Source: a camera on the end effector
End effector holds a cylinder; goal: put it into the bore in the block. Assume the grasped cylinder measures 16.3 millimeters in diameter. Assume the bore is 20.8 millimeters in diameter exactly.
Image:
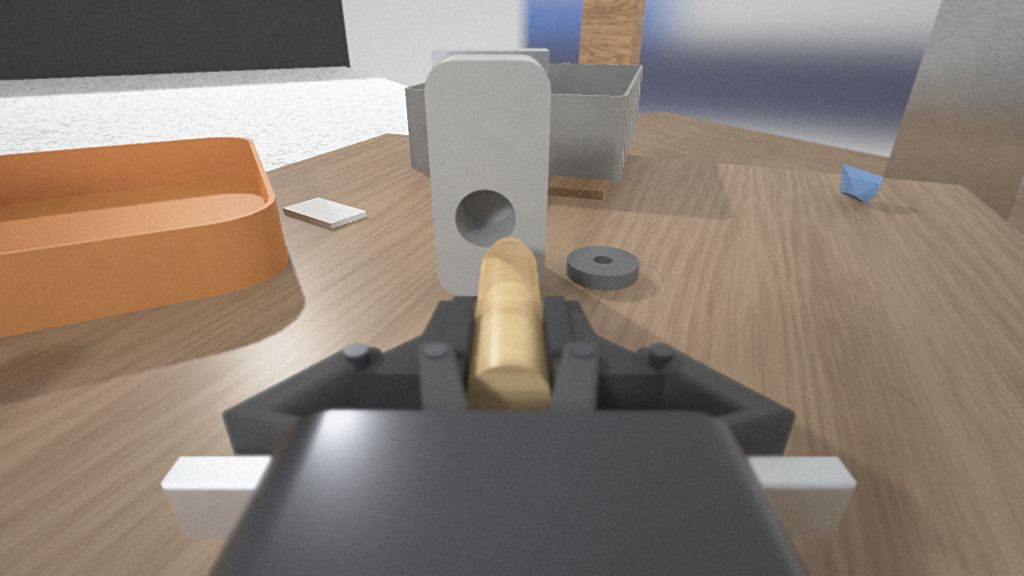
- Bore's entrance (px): (485, 219)
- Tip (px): (508, 254)
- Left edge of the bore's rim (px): (454, 217)
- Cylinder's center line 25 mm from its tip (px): (508, 291)
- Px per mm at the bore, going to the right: 2.9
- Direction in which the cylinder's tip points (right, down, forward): [0.00, -0.46, 0.89]
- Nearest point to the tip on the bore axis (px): (482, 240)
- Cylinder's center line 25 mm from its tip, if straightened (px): (508, 291)
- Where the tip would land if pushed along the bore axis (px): (508, 231)
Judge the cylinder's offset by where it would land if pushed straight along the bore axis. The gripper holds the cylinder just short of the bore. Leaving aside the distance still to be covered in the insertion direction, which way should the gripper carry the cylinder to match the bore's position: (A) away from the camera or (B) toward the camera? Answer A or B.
B
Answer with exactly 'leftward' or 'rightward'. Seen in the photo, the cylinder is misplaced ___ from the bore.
rightward
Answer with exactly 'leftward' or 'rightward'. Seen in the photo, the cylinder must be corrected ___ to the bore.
leftward
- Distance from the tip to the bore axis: 9.1 mm
